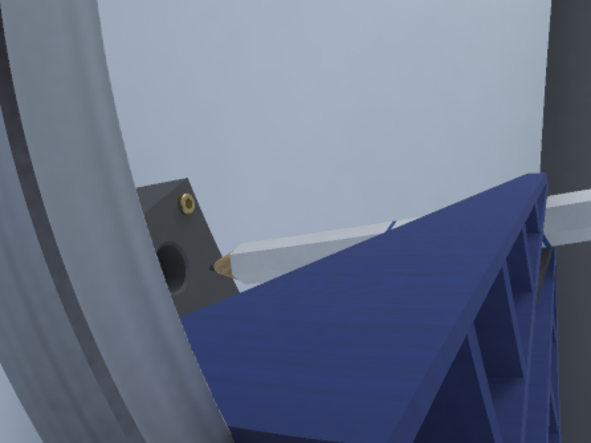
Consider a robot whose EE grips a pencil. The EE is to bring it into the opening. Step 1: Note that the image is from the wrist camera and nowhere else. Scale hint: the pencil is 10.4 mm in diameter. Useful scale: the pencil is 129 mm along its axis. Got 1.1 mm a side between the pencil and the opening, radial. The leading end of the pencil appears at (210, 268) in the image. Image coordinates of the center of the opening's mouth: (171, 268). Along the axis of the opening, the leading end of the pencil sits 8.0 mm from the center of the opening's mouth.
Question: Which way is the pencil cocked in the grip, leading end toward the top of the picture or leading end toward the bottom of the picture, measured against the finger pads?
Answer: Down
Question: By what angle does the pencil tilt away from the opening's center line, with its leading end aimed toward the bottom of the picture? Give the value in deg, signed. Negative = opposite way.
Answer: +1
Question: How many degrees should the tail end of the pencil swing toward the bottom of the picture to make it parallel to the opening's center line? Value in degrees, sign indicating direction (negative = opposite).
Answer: +1
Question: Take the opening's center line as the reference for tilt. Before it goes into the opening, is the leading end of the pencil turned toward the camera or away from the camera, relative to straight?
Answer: away
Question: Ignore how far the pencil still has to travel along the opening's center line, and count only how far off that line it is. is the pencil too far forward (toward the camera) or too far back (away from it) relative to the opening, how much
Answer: too far back, 8 mm
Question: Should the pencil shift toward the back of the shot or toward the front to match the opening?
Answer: Toward the front
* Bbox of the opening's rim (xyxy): [155, 244, 187, 292]
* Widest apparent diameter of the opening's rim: 48 px
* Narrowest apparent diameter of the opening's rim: 31 px
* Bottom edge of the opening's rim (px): (175, 292)
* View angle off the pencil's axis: 45°
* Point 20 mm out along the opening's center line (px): (223, 263)
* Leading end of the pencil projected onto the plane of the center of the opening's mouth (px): (190, 269)
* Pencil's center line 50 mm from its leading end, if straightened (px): (361, 252)
